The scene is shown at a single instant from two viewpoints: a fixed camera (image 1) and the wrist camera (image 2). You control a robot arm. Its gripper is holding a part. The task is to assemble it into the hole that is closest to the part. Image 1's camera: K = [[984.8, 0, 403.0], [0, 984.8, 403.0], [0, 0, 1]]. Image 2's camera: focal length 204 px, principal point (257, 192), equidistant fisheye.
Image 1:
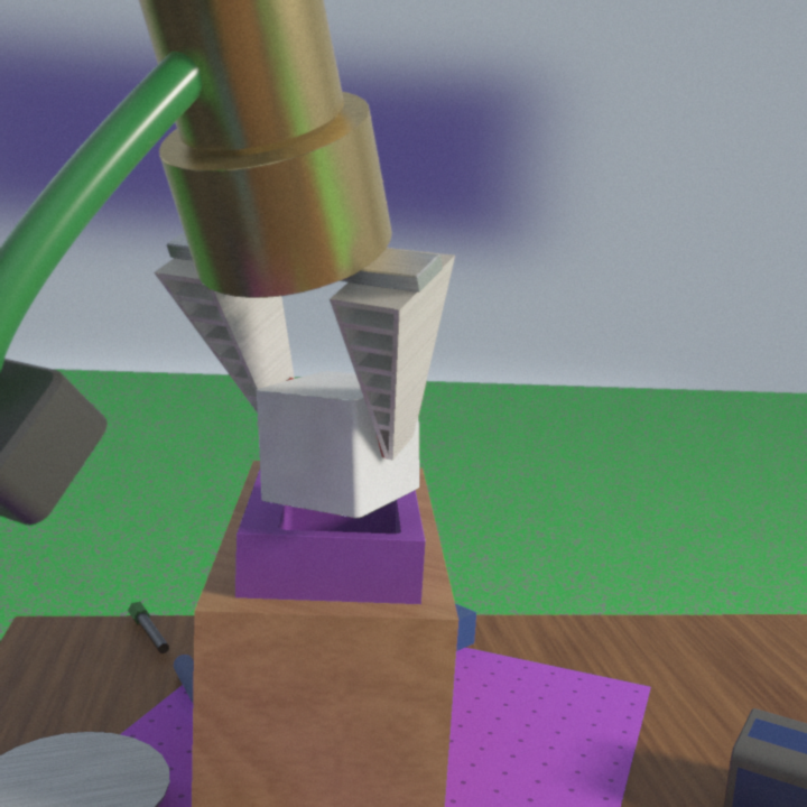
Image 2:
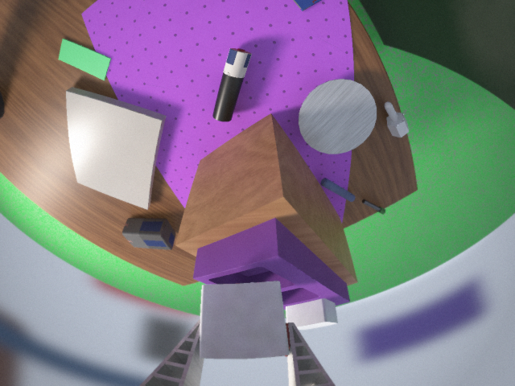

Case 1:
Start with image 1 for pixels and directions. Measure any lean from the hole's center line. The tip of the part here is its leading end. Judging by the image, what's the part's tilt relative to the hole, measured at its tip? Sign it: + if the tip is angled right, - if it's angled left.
4°

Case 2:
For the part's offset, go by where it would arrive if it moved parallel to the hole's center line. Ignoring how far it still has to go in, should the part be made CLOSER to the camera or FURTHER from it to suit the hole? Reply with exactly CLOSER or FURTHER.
FURTHER

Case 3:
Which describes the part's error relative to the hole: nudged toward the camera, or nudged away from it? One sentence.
It's nudged toward the camera.

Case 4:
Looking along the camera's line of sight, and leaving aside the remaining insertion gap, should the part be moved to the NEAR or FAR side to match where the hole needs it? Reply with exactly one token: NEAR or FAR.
FAR
